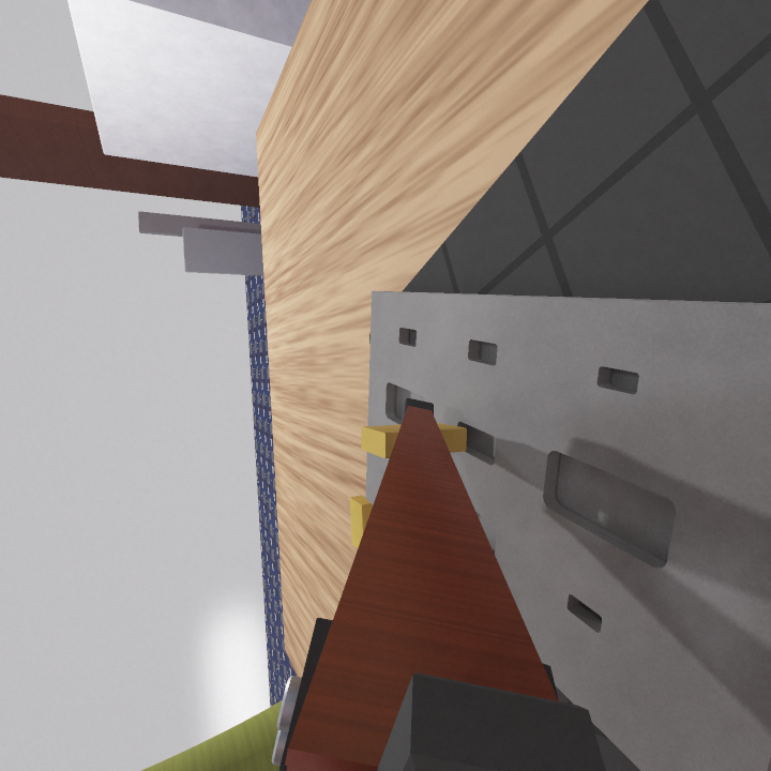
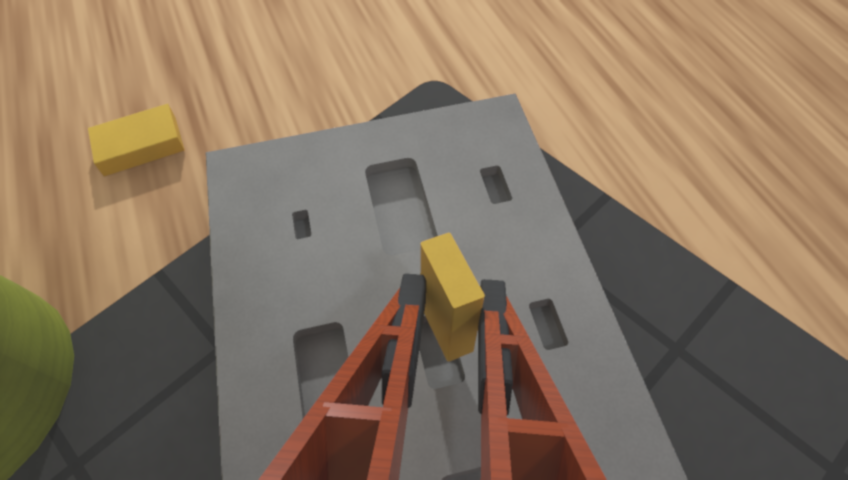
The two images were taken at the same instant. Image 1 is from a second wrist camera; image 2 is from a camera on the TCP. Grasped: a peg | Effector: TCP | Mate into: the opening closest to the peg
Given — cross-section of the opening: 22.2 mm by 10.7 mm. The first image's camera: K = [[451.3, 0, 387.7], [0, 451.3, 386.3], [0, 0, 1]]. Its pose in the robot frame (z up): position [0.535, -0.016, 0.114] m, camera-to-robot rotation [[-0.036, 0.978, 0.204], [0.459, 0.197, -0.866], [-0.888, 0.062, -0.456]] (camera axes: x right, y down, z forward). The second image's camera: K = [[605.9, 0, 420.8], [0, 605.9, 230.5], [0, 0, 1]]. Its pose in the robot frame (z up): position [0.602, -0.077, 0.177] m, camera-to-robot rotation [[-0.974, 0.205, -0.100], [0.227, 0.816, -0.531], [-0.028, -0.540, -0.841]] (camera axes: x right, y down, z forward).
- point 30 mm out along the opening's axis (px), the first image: [402, 453]
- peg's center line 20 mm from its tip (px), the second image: [449, 290]

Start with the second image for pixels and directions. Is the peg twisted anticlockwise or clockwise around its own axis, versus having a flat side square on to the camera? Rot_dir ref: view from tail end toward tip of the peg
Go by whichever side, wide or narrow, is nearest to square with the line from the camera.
anticlockwise
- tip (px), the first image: [450, 436]
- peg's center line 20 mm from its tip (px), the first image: [400, 439]

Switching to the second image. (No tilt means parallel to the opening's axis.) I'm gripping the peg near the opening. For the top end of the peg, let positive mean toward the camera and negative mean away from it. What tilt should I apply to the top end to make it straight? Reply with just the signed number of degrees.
2.4

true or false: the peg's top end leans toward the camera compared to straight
false
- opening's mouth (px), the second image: [438, 349]
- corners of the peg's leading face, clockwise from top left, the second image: [419, 302], [444, 293], [474, 351], [447, 362]
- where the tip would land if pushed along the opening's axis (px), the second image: [445, 339]
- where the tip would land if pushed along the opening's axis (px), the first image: [471, 433]
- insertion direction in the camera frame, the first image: [0.89, -0.06, 0.46]
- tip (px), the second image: [446, 326]

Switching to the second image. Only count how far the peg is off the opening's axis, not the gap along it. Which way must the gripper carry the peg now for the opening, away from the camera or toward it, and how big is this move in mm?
Toward the camera, 2.9 mm.

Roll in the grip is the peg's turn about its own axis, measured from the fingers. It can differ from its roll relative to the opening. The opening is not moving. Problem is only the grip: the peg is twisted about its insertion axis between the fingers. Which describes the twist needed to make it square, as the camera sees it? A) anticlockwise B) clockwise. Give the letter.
B

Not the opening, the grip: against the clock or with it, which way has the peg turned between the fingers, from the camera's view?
against
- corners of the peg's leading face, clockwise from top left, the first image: [436, 422], [466, 428], [466, 451], [435, 443]
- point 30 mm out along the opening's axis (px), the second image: [438, 303]

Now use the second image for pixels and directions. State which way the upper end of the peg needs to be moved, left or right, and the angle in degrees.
Left, 2.1 degrees

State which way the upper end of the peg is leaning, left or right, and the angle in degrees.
Right, 2.1 degrees
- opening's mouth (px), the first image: [474, 442]

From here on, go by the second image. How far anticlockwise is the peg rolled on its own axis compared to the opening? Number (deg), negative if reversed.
9.9

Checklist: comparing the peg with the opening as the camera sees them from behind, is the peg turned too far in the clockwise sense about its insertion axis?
No

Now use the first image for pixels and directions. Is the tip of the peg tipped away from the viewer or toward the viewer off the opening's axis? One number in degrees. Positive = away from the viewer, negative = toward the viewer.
-0.7
